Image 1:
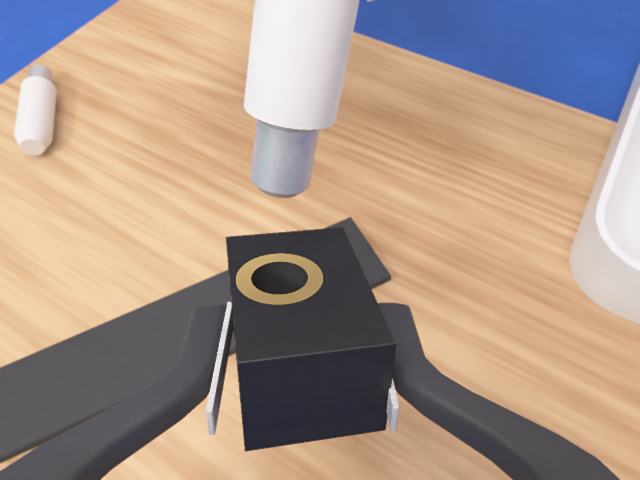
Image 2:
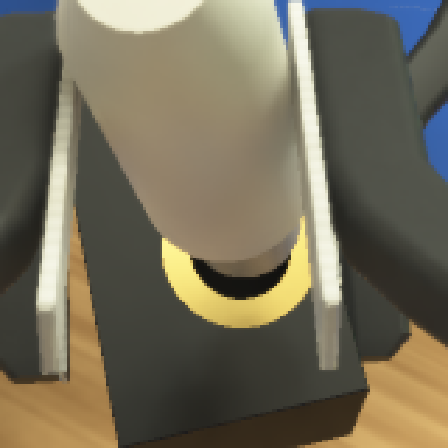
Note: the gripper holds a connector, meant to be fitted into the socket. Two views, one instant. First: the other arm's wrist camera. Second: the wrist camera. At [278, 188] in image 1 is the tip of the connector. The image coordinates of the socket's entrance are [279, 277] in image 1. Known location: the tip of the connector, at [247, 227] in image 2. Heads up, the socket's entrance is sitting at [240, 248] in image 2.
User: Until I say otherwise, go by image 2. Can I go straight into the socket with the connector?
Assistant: No. Tilt the connector's rear end 9° right, pivoting on its leading end. Shift the connector 3.4 mm to the far side. Then guide it straight in.
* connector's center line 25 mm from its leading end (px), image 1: [300, 42]
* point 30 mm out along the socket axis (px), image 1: [276, 122]
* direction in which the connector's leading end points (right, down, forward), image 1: [-0.17, 0.84, 0.52]
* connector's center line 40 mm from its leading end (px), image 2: [178, 49]
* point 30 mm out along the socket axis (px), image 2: [249, 140]
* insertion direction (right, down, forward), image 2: [-0.02, 0.54, 0.84]
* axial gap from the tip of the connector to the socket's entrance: 16.8 mm
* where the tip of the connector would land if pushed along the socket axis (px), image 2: [242, 281]
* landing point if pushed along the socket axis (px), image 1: [280, 267]
